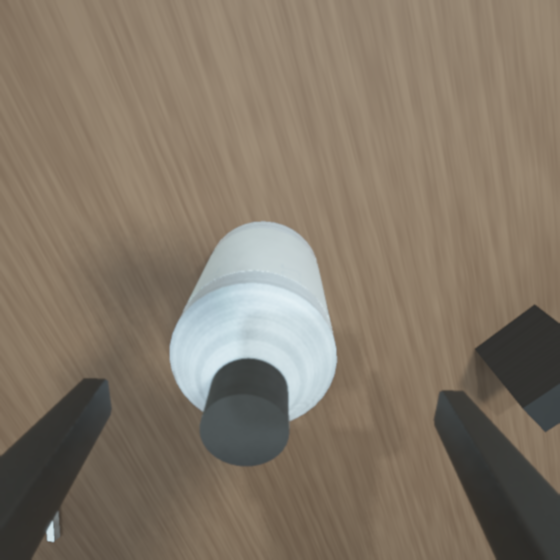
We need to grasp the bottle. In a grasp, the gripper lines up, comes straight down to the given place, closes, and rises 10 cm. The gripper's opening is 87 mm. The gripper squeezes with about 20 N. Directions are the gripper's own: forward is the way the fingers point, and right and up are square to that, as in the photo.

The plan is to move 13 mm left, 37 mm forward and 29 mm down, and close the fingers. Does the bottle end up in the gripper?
Yes.

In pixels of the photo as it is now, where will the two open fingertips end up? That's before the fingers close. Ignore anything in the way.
[122, 398] and [356, 406]

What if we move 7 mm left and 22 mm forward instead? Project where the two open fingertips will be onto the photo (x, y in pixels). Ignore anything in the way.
[112, 351] and [389, 361]
